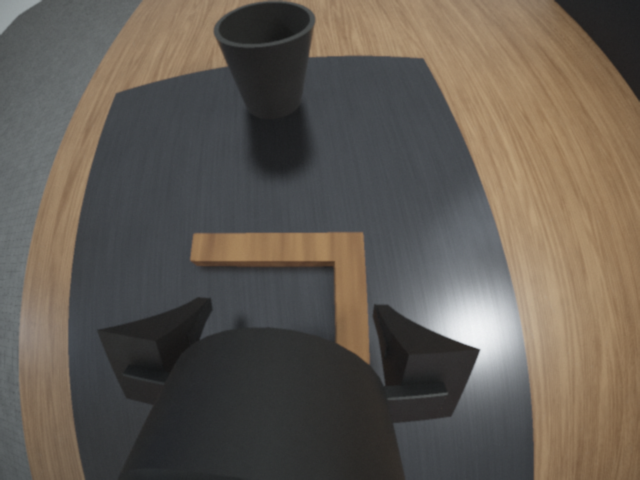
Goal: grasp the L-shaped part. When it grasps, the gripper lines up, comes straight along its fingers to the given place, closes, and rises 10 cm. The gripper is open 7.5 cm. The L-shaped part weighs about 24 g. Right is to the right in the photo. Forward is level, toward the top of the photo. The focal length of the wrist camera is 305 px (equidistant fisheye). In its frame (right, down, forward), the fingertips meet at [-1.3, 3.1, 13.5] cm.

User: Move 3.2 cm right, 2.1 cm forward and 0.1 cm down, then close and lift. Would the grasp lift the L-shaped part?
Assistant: No

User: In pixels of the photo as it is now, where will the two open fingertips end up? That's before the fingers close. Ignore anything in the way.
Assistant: [281, 263] and [433, 266]

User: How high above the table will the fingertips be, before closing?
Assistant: 3.6 cm

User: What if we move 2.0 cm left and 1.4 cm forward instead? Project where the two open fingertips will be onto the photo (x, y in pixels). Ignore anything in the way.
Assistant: [178, 273] and [330, 281]

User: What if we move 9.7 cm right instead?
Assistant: [418, 304] and [537, 299]

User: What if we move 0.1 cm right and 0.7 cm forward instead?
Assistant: [216, 288] and [375, 294]
